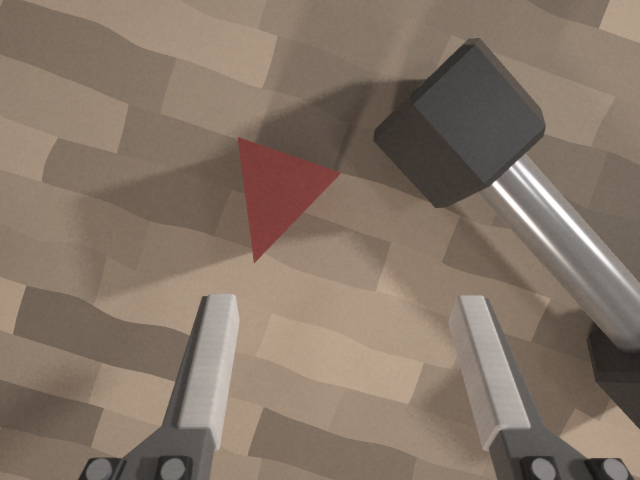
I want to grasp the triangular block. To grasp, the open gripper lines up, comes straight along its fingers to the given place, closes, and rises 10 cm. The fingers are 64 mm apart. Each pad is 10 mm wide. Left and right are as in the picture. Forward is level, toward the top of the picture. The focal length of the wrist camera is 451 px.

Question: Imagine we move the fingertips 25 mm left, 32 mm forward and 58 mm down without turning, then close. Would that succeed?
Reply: Yes

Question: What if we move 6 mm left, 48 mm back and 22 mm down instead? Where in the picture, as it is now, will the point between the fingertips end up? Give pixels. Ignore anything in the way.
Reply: (322, 421)

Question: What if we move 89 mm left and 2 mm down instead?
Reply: (48, 307)

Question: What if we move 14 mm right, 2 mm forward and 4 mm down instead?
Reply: (390, 297)

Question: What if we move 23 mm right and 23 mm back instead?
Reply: (420, 381)
